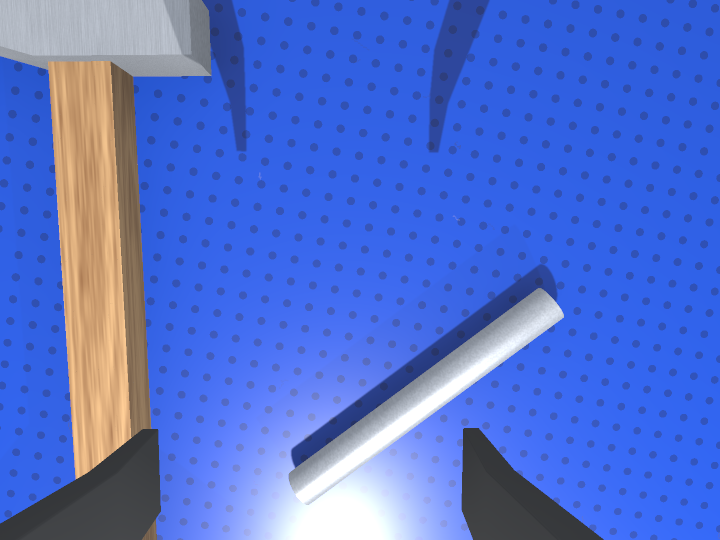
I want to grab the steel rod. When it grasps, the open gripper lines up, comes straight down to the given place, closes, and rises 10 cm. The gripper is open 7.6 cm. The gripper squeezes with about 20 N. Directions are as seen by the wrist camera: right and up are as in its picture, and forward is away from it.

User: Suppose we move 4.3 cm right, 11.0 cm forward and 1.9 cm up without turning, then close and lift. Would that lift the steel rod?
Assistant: No.

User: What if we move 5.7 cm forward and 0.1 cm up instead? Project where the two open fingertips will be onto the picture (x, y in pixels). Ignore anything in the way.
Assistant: [223, 404] and [430, 404]

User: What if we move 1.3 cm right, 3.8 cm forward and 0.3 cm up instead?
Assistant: [246, 414] and [478, 413]

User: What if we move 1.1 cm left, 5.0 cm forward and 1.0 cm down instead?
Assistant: [185, 441] and [402, 441]

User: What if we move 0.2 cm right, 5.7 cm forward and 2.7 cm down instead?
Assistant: [228, 481] and [435, 480]

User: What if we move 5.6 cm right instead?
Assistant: [383, 470] and [683, 469]

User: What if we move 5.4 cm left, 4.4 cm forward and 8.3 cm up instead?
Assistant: [53, 173] and [277, 174]
